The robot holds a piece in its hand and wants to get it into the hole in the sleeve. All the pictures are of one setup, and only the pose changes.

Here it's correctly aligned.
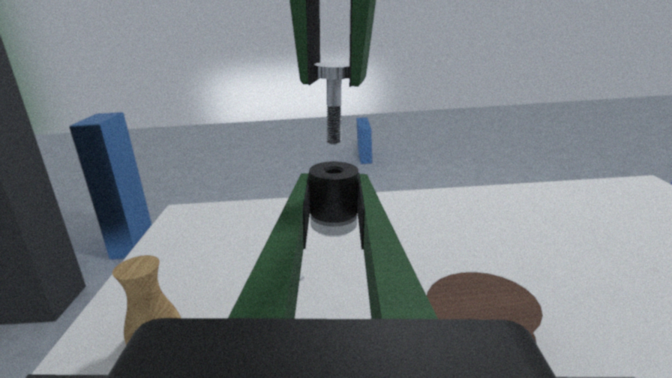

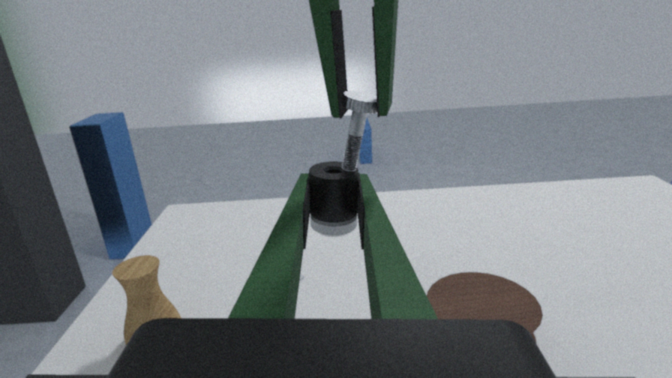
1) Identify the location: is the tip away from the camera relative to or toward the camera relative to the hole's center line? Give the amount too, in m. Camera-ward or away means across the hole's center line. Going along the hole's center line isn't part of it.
0.000 m
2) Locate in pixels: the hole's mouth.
(333, 169)

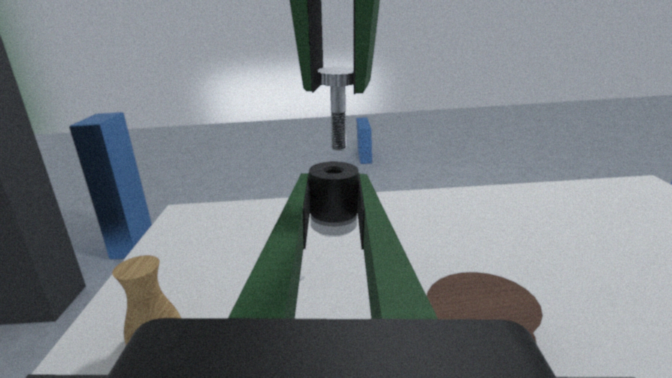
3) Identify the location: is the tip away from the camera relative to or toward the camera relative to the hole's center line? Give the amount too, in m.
toward, 0.003 m
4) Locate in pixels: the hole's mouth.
(333, 169)
